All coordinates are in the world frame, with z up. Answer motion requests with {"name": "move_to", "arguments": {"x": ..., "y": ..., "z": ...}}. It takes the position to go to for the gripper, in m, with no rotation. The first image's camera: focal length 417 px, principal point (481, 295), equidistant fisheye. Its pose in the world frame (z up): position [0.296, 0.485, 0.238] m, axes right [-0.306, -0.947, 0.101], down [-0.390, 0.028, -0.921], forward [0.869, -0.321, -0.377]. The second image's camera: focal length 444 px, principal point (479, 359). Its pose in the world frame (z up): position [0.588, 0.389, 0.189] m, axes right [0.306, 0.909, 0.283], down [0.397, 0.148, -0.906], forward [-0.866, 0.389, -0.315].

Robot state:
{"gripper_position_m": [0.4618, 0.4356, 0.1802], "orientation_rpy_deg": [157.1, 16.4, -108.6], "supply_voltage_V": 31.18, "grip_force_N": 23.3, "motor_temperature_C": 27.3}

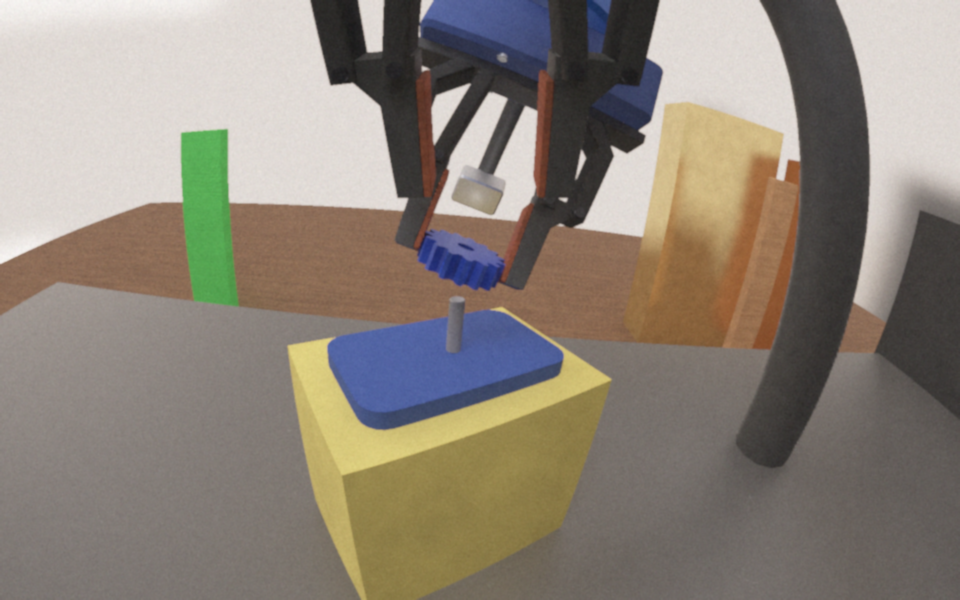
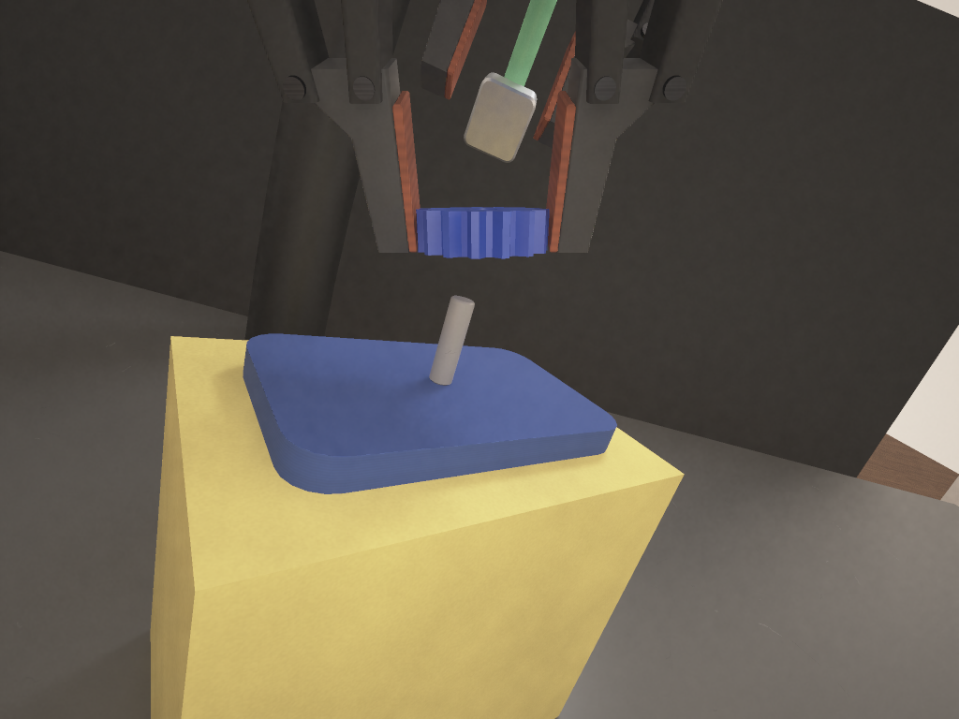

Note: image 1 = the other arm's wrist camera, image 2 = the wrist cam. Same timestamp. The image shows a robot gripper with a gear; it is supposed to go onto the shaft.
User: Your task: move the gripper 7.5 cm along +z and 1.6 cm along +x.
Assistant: {"name": "move_to", "arguments": {"x": 0.4778, "y": 0.4356, "z": 0.2552}}
